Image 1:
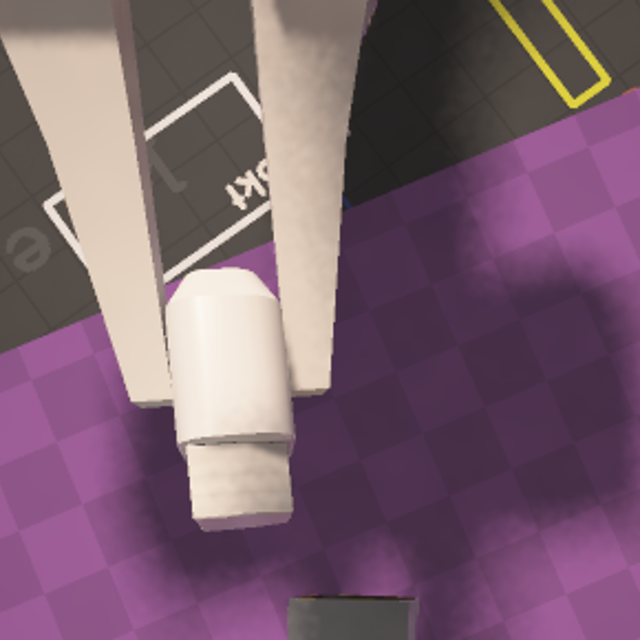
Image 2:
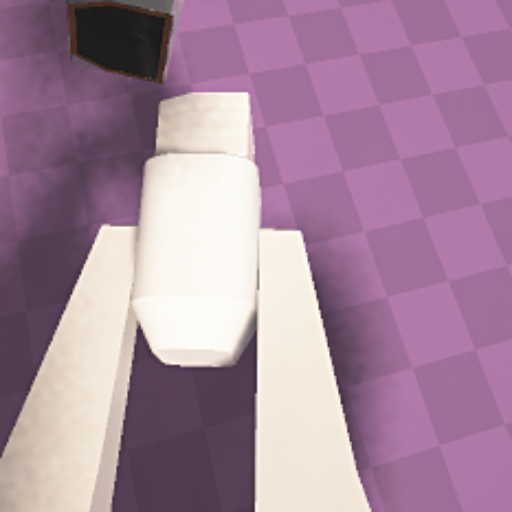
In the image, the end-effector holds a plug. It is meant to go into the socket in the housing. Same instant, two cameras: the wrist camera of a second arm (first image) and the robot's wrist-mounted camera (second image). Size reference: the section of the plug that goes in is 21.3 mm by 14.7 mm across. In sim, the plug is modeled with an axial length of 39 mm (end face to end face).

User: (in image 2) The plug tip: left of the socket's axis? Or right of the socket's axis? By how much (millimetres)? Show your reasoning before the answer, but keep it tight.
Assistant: Leading end at (209, 120), socket at (118, 41)
Gap along the axis ≈ 11.8 mm
Pushed straight in, it lands at (221, 62)
Its miss has a component of 104.4 px right
Scale that way ≈ 5.6 px/mm
Offset = 104.4 / 5.6 = 18.6 mm
Answer: Right, 18.6 mm
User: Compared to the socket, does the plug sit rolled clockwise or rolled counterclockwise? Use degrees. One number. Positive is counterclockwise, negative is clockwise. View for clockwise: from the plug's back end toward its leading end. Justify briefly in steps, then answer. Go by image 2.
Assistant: Across its leading end, its midline runs from (166, 120) to (251, 120)
Matched to the socket, that would run from (166, 115) to (251, 124)
So it's rolled about 13° counterclockwise
Answer: +13
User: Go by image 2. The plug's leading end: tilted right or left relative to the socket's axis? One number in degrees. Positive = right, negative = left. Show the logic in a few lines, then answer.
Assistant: Leading end at (209, 120)
30 mm back along its center line: (198, 298)
If it were straight, that would be at (173, 294)
The difference has a component of 25.7 px right
At about 6.56 px/mm, that's 25.7 / 6.56 = 3.9 mm
Its back end leans asin(3.9 / 30) = 7° that way, so its leading end points left
Answer: -7
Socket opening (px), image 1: (359, 597)
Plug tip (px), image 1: (245, 522)
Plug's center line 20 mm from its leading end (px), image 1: (233, 400)
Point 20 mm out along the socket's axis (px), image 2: (89, 141)
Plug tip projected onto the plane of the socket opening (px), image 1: (243, 595)
